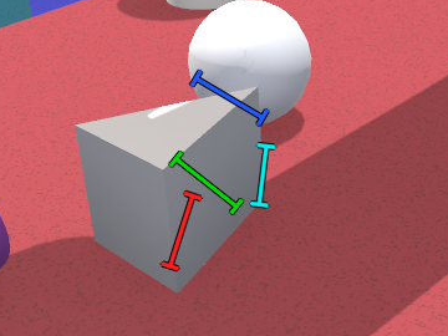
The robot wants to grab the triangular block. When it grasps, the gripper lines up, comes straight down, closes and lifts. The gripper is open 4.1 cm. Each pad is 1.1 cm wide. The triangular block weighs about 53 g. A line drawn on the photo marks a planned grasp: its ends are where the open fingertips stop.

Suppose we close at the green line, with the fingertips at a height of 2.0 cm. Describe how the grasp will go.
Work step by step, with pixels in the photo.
Open fingertips: (176, 158) and (236, 206)
Way in: clear.
The fingers overlap it by 2.4 cm from their tips.
Width at the pads: 2.7 cm
Once gripped, the pads press on it about 20° from head-on.
Weight: about 53 g
Center of mass: (174, 185), 1.1 cm horizontally from the middle of where it's gripped
The pads can hold that.
Answer: It's held firmly, and lifts cleanly.
